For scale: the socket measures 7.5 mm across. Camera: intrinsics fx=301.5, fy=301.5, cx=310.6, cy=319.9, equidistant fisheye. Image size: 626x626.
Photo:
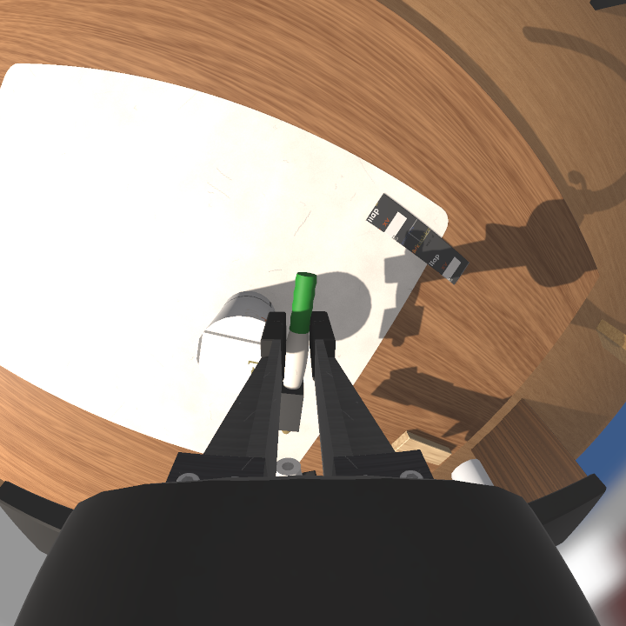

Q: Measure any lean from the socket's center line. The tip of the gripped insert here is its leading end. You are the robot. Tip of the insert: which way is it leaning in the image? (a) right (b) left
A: b
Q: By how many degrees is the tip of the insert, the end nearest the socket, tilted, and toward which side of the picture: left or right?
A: 7.3° to the left
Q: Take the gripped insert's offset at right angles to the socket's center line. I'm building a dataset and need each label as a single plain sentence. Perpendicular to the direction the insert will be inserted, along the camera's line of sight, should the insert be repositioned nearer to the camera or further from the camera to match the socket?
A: It should be repositioned nearer to the camera.
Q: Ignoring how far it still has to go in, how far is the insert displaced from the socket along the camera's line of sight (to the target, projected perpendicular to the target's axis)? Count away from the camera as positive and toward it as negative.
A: +4.8 mm
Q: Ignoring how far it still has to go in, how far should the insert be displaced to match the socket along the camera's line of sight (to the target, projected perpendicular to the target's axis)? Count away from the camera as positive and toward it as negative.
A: -4.8 mm
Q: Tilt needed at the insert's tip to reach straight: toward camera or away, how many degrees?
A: Toward, 4.6°
